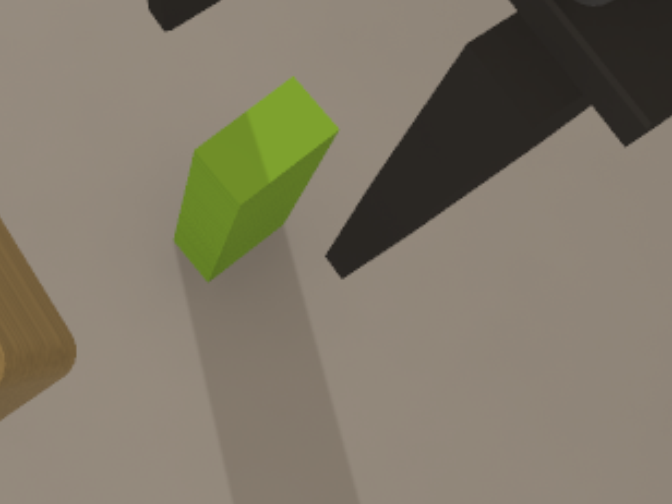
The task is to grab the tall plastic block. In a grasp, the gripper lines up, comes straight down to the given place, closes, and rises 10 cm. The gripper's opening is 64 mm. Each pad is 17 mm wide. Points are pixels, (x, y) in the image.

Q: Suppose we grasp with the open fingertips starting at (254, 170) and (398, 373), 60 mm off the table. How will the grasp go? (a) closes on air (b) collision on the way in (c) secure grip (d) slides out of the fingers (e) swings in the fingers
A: b
